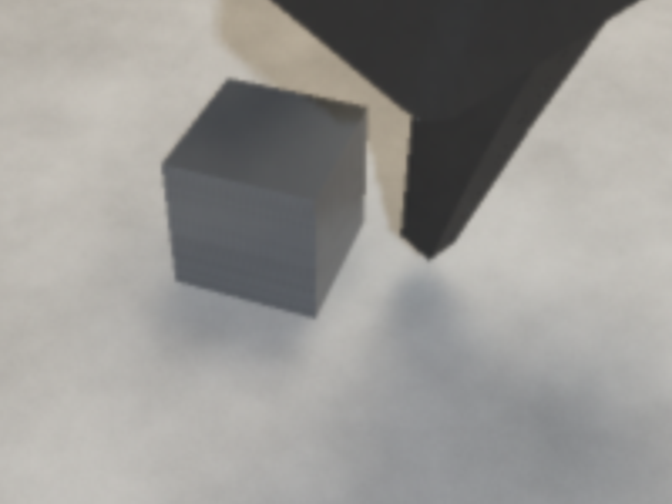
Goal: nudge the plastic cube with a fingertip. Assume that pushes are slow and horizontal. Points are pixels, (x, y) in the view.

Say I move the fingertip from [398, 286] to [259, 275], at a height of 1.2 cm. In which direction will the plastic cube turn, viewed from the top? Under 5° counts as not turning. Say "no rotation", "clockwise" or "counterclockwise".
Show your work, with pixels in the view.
In the view, it goes mostly left.
The center of mass is at [270, 194]. Projected to the push's height, it's at [271, 219].
The push's line passes below the center of mass.
Pushing left, below the center of mass, turns it clockwise.
Answer: clockwise
